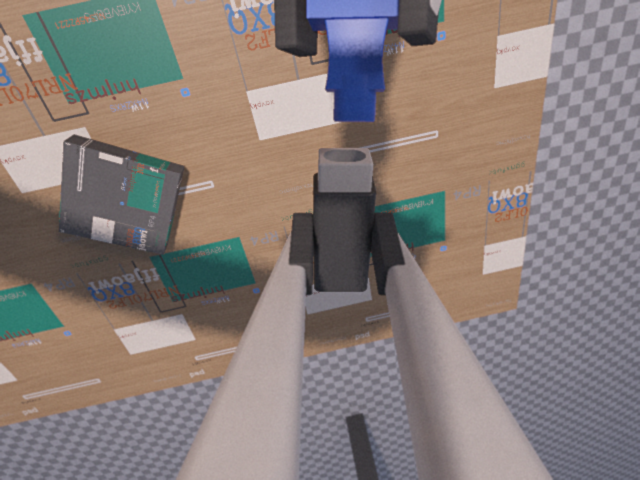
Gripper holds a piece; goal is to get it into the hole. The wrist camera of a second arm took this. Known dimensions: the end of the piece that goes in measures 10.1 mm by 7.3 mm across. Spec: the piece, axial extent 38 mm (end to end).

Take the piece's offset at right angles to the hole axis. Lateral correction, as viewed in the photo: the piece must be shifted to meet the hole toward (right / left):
Left

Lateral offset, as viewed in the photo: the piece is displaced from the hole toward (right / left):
Right

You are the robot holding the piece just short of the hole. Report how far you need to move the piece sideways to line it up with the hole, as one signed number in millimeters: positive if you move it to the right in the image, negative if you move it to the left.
-1.9 mm

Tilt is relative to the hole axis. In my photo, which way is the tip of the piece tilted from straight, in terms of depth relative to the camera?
Toward the camera

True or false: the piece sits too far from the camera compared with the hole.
False

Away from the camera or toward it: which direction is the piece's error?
Toward the camera.
